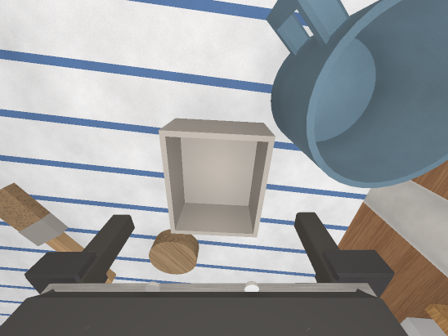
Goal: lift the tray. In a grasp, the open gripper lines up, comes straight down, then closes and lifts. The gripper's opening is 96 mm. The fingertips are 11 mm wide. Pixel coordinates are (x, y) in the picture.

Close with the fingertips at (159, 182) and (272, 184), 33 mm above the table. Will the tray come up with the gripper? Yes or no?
Yes
